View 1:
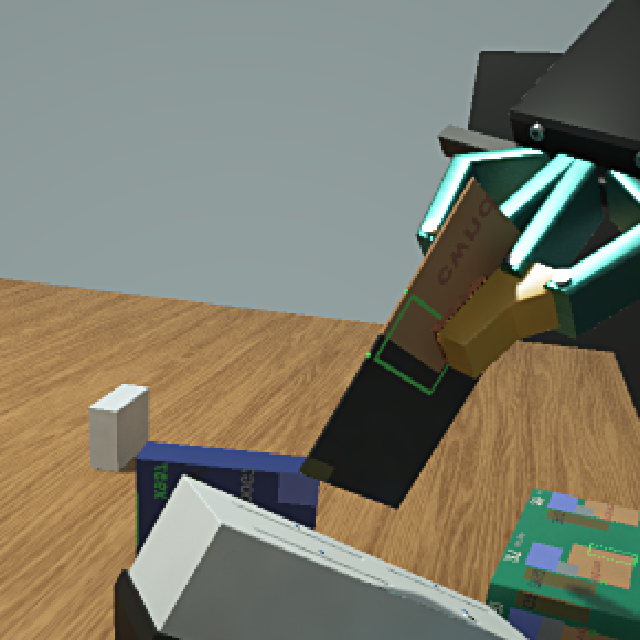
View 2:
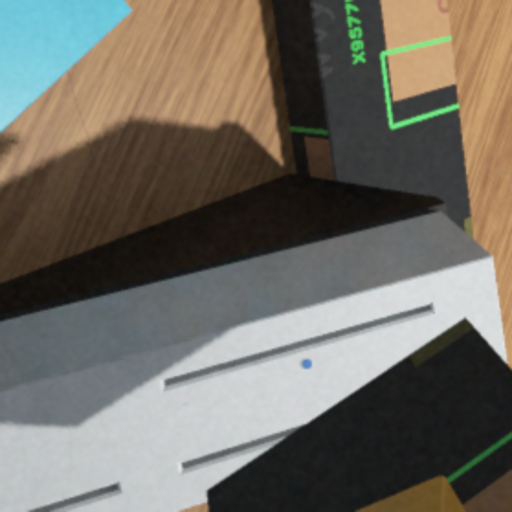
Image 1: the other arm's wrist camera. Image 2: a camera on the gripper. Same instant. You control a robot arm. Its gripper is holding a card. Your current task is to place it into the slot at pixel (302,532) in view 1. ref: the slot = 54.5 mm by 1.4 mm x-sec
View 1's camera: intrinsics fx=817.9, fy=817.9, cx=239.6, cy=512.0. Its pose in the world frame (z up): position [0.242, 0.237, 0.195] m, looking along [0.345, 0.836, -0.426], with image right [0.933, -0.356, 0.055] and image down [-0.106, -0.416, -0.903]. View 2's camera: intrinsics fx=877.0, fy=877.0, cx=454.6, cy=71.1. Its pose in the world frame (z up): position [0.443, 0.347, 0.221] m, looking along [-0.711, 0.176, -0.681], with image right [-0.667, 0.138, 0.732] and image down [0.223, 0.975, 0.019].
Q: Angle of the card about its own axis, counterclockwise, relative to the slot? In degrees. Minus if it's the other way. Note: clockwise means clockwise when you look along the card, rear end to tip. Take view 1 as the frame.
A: +19
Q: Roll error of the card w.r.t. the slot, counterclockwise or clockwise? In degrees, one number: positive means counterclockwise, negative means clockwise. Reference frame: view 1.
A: +19
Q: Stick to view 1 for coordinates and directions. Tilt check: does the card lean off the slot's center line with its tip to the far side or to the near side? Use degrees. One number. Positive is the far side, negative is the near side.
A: 0
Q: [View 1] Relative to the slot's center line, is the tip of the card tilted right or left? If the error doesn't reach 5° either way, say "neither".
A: neither
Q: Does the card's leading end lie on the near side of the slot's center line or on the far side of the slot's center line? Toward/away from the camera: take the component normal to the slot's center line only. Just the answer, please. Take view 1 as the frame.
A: near side
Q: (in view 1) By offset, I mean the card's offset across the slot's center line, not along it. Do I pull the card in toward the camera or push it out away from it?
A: Push it out away from the camera, 14 mm.
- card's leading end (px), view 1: (351, 492)
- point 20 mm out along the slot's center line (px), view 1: (334, 479)
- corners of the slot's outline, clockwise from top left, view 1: (235, 503), (360, 556), (362, 558), (237, 505)
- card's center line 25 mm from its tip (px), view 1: (396, 419)
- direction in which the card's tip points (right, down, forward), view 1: [-0.49, 0.85, 0.21]
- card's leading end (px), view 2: (341, 401)
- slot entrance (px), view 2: (318, 424)
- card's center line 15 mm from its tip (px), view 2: (360, 444)
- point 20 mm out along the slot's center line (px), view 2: (338, 479)
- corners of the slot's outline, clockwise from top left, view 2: (185, 463), (438, 383), (439, 389), (187, 469)
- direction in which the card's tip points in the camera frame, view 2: [-0.33, -0.12, 0.94]
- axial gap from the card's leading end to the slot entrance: 21 mm
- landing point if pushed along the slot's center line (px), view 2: (320, 352)
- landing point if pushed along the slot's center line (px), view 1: (315, 551)
